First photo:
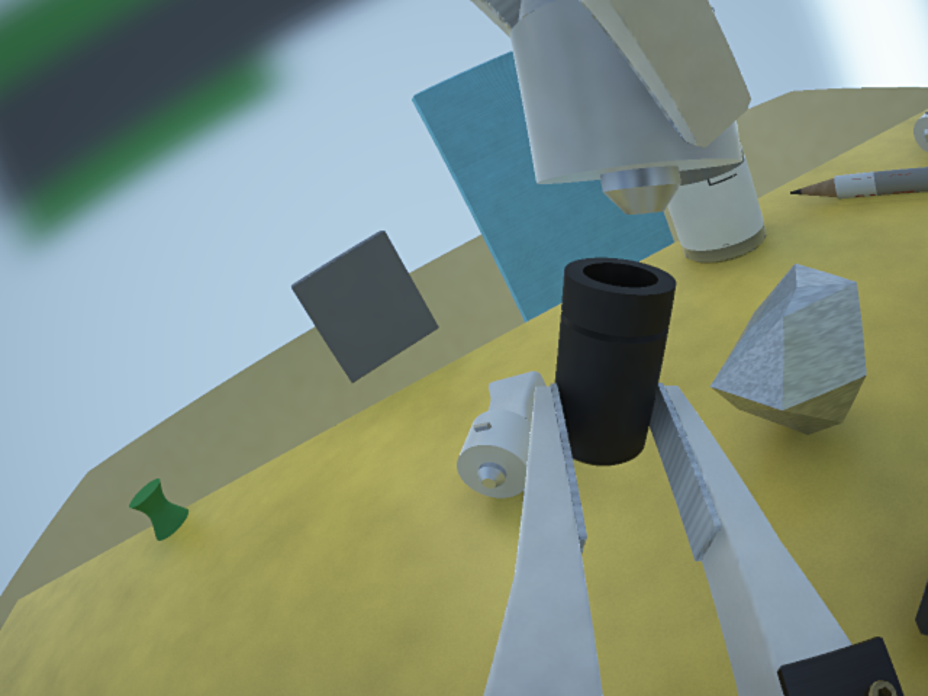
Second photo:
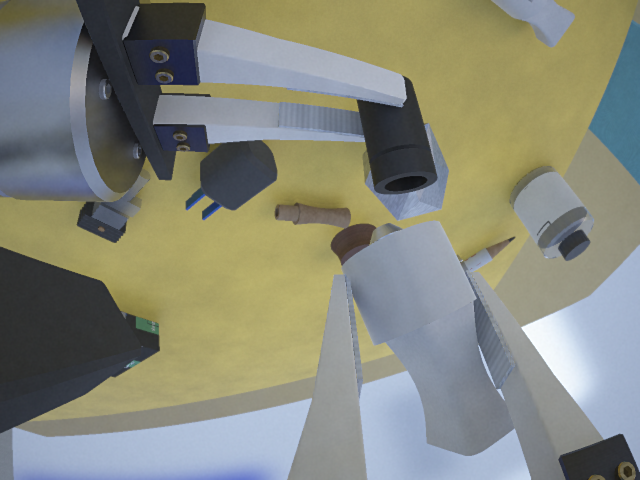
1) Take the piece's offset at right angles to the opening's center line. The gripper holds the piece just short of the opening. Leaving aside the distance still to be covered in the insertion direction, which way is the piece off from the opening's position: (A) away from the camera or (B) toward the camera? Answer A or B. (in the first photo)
B

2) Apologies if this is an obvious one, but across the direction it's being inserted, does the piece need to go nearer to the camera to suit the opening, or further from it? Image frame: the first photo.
further

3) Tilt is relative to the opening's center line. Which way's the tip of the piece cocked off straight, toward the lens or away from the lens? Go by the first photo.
Toward

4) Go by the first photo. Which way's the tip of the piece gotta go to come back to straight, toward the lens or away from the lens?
Away

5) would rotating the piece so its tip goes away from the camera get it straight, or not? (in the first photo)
yes

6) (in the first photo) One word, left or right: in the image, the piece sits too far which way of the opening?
right

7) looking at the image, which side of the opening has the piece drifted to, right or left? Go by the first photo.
right

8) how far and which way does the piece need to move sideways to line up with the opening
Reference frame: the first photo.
2.7 mm left

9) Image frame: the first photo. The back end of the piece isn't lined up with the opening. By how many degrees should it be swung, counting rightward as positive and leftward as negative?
+13°
